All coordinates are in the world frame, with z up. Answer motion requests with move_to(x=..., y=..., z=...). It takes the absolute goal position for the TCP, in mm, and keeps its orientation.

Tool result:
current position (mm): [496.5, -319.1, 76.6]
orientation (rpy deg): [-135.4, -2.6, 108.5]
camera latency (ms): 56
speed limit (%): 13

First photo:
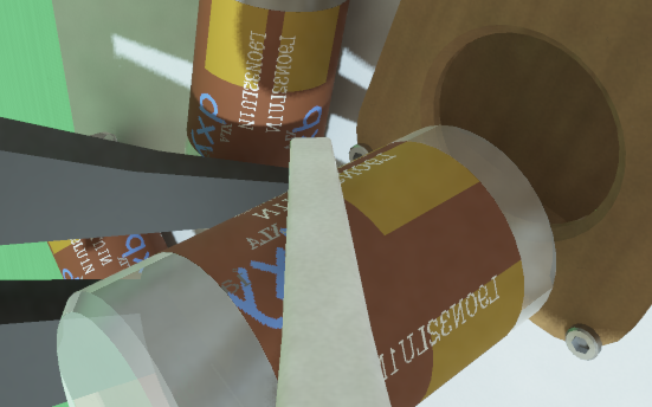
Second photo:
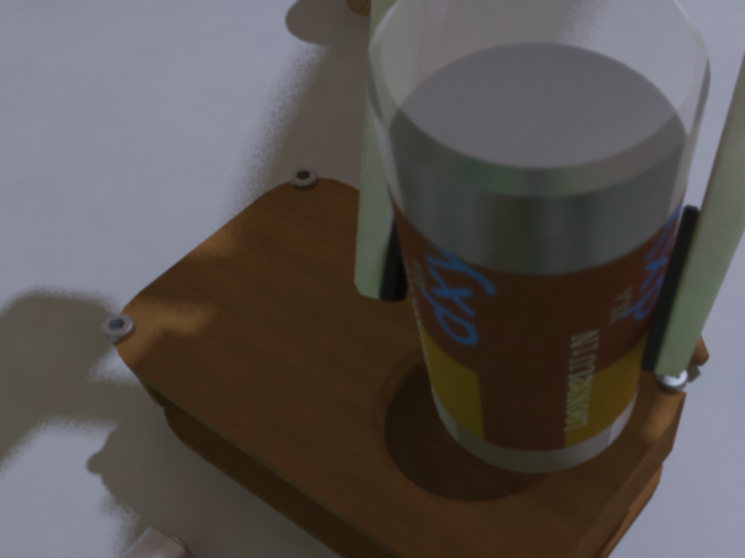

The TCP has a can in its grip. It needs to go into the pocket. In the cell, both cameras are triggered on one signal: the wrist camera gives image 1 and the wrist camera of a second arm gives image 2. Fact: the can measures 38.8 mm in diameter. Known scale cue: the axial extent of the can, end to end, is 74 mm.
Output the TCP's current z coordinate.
76.6
